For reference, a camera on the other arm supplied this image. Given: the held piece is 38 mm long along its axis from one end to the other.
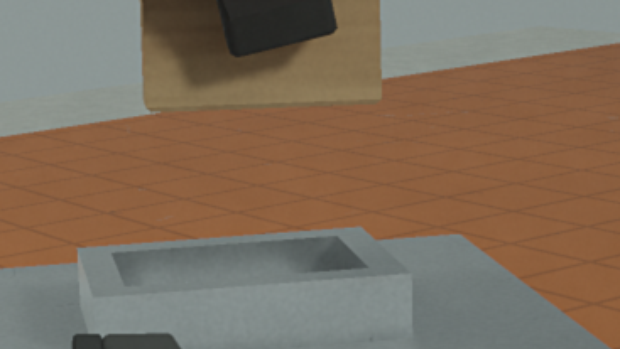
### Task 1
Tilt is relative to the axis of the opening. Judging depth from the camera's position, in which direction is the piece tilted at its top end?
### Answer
Away from the camera's position
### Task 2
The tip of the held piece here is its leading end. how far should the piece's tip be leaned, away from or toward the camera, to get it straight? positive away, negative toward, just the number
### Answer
+6°
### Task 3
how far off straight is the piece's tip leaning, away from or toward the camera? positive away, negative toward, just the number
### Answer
-6°
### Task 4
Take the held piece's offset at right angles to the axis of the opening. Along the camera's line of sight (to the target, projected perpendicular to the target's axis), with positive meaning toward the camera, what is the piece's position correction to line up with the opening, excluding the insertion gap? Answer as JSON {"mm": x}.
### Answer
{"mm": -2}
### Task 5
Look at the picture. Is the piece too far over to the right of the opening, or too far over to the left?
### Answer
right
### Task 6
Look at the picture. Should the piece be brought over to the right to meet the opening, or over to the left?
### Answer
left
